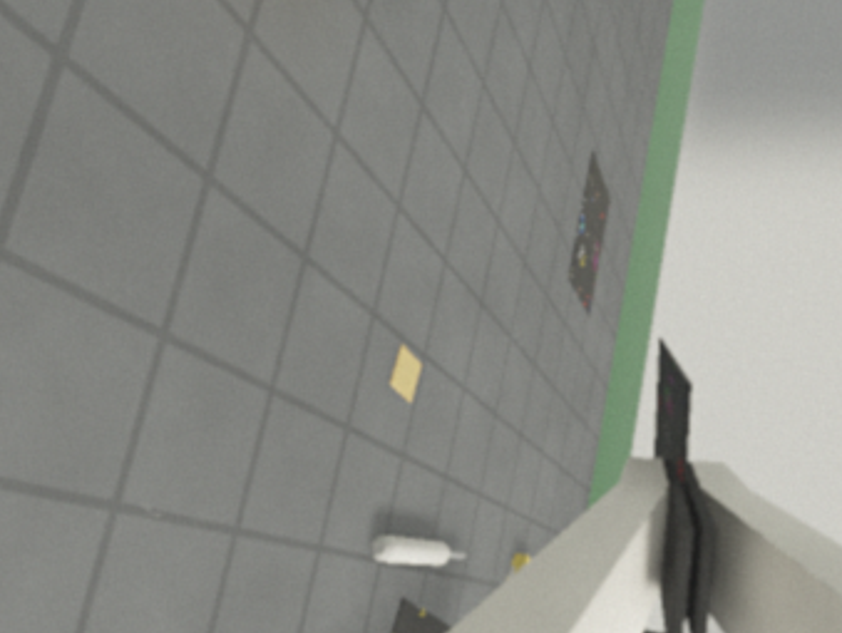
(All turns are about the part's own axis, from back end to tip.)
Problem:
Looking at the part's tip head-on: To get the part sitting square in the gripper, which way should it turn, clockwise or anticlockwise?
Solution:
anticlockwise
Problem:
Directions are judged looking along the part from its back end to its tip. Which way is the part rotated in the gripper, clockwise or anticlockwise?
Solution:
anticlockwise
